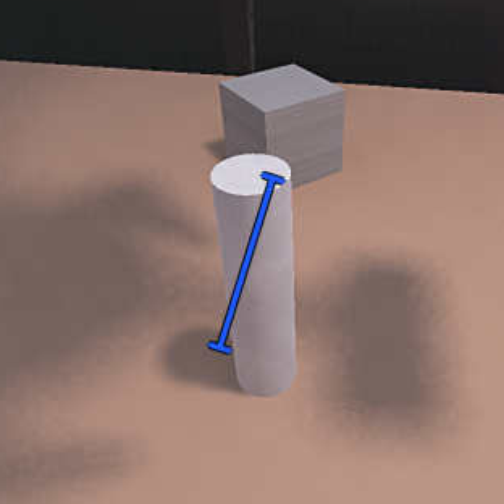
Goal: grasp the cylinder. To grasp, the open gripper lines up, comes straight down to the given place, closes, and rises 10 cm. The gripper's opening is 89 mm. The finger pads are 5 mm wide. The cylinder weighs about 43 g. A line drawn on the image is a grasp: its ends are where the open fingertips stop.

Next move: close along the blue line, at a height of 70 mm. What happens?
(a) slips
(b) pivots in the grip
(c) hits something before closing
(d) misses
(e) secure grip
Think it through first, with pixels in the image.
Open fingertips: [219, 347] and [272, 178]
Way in: clear.
The fingers overlap it by 28 mm from their tips.
Width at the pads: 25 mm
Once gripped, the pads press on it head-on.
Weight: about 43 g
Center of mass: [259, 287], 1 mm horizontally from the middle of where it's gripped
The pads can hold that.
Answer: e
